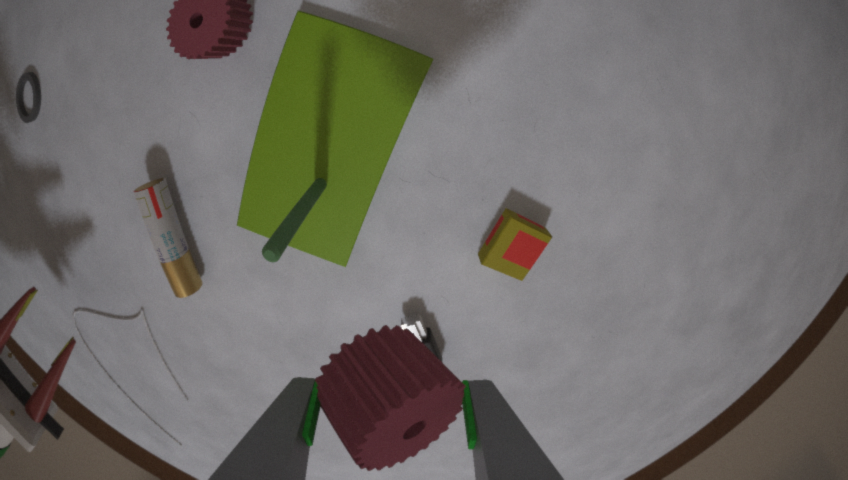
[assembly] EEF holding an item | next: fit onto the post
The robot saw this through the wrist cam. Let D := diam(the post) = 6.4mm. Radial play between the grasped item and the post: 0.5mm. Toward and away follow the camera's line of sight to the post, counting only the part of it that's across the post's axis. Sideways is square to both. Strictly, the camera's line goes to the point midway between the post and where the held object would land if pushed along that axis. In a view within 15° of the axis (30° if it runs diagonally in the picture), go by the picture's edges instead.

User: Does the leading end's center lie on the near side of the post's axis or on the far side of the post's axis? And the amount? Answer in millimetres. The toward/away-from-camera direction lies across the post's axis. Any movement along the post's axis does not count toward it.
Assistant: Far side, 14 mm
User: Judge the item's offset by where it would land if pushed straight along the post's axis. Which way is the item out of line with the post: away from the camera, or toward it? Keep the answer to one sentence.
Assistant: It is out of line away from the camera.
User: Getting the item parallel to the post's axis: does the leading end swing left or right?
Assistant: Right
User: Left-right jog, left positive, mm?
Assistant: 40 mm
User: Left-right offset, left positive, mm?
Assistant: -40 mm
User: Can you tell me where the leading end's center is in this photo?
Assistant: (369, 372)
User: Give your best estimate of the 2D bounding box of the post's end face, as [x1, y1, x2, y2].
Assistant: [263, 250, 275, 261]
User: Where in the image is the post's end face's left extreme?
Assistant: (264, 253)
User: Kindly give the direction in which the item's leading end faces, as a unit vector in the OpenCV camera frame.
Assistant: [-0.59, -0.42, 0.69]
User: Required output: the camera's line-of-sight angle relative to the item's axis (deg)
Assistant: 55.7 deg
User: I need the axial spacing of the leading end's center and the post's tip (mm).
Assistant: 19 mm
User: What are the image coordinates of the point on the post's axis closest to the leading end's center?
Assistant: (245, 292)
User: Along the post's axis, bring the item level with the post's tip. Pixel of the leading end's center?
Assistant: (374, 328)
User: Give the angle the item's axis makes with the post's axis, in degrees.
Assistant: 34.6 deg
